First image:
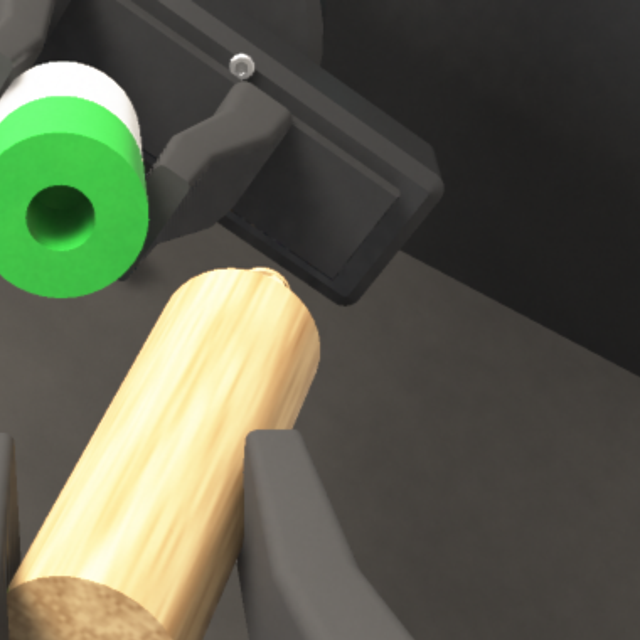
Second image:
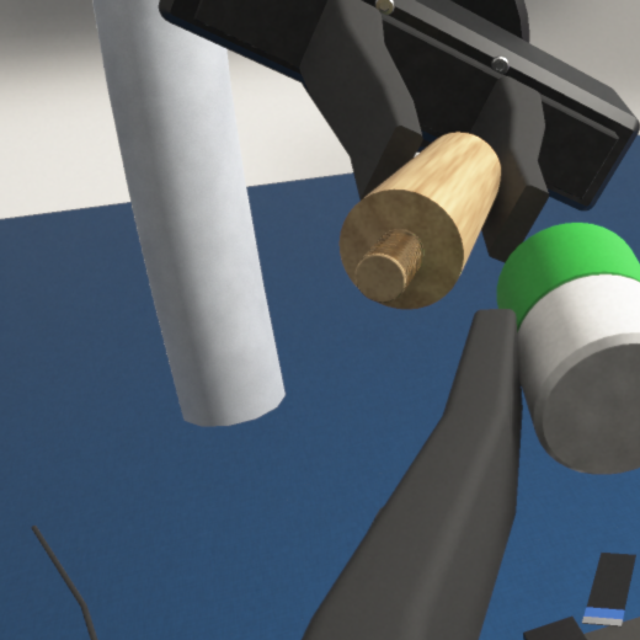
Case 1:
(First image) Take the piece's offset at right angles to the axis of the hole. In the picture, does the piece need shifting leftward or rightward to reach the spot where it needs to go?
It needs shifting leftward.
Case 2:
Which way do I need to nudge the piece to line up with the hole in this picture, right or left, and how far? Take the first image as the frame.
Left, 25 mm
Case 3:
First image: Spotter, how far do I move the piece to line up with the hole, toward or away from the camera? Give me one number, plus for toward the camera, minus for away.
+14 mm
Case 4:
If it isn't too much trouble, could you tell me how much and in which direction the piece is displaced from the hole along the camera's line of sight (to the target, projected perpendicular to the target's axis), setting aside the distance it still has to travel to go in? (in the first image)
14 mm away from the camera
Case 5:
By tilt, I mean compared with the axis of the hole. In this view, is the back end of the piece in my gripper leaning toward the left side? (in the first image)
Yes
